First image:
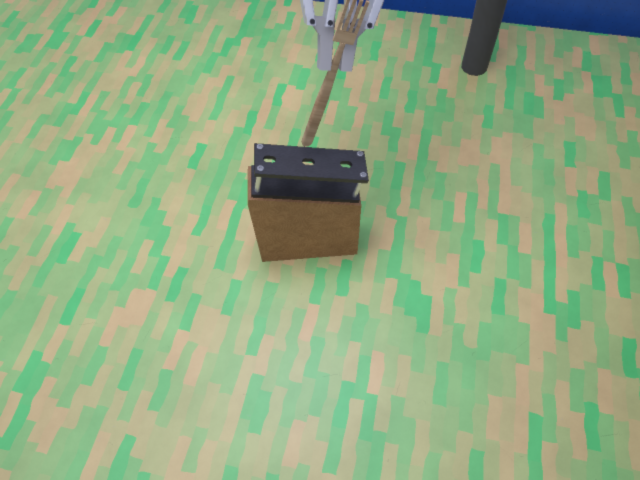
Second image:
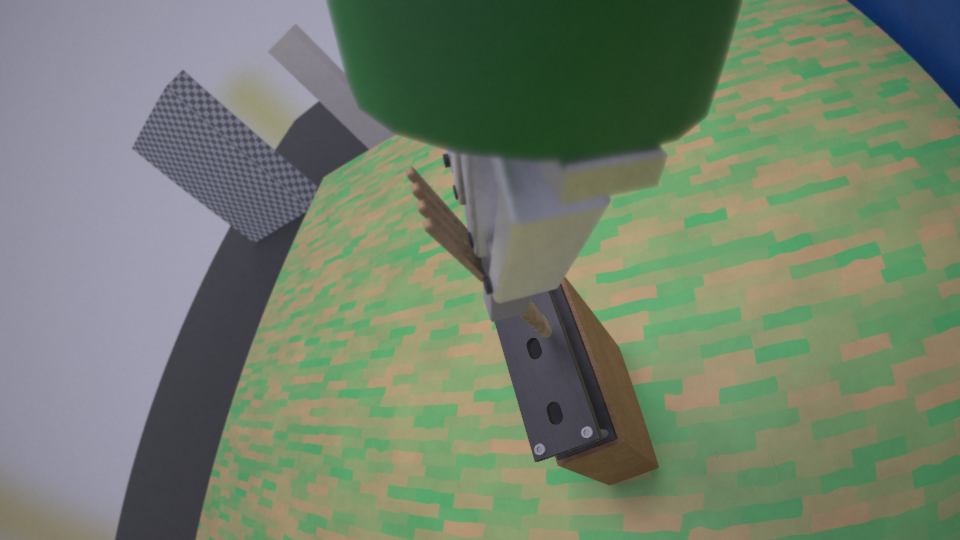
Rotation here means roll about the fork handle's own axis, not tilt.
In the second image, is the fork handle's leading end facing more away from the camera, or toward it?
away
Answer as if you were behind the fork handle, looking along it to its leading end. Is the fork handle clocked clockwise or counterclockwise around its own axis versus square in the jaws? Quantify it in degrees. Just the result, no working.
counterclockwise, 1 degree
